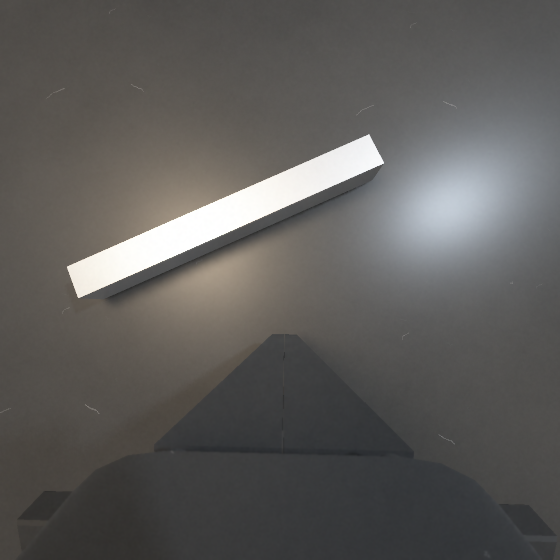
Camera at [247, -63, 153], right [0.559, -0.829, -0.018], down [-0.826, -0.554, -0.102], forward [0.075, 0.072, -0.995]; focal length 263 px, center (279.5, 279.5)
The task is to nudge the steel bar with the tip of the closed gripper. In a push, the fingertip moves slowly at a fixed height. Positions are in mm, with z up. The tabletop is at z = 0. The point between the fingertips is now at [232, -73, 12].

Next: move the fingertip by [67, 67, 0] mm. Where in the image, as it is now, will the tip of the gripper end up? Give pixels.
[251, 172]

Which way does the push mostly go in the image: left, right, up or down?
up

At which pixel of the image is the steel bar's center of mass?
[230, 220]

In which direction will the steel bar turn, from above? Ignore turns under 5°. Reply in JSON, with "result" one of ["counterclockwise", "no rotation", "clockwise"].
{"result": "counterclockwise"}

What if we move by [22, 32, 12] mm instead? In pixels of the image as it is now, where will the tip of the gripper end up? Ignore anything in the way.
[254, 269]

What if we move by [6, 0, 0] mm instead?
[290, 332]

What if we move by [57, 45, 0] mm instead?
[274, 207]

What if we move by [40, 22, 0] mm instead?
[290, 256]
